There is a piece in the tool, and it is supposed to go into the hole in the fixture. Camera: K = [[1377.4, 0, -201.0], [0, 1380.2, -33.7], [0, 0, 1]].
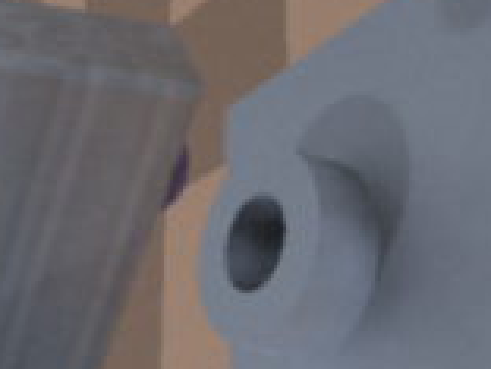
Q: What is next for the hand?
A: Tilt the piece's back end 8° toward the top of the picture and 7° toward the viewer, pivoting on its tip. Move the piece 5.6 mm toward the bottom of the picture and 10.0 mm away from the viewer. Then guide it straight in.
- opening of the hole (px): (254, 242)
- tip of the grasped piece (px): (175, 169)
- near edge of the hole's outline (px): (282, 252)
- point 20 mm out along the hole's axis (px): (114, 198)
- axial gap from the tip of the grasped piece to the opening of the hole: 18.6 mm
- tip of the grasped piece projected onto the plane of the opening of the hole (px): (312, 212)
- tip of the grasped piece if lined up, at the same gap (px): (123, 201)
